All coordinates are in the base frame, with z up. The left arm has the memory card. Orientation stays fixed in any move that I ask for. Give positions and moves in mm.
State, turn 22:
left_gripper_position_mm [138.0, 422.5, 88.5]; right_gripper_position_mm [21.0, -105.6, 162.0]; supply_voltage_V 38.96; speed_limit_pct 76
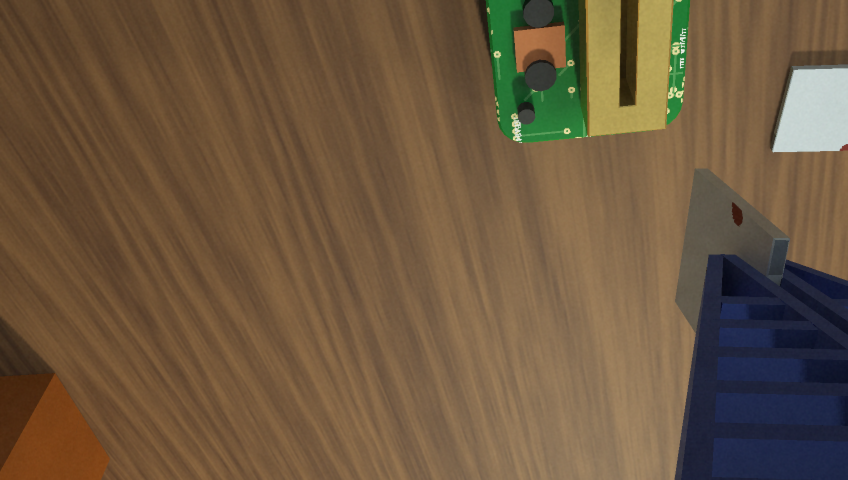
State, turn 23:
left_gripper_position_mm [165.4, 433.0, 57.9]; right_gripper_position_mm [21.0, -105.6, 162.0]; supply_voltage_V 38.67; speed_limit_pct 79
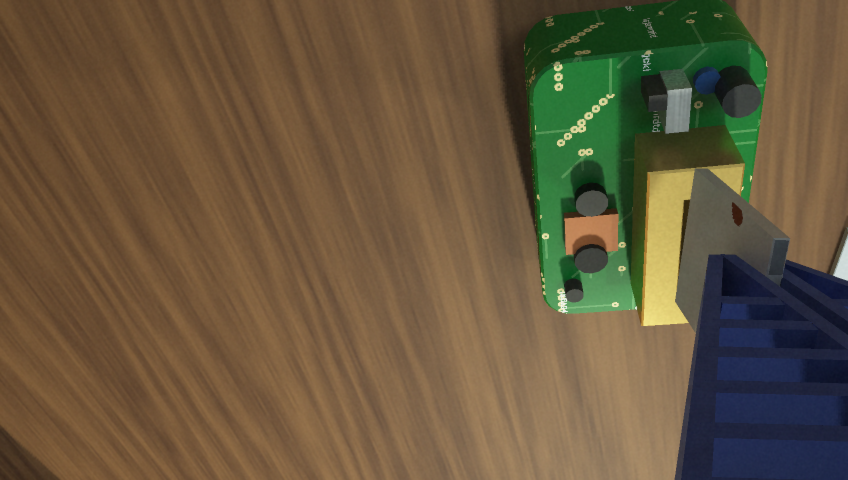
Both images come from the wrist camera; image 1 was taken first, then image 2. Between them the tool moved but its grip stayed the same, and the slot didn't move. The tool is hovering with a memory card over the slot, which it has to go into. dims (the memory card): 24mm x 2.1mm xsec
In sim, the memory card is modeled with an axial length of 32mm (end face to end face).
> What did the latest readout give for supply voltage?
38.67 V
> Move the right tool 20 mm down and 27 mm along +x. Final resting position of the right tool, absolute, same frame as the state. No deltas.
[48.0, -105.6, 142.0]
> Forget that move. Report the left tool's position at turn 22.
[138.0, 422.5, 88.5]
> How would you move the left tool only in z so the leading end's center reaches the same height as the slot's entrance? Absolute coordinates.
[165.4, 433.0, 45.3]
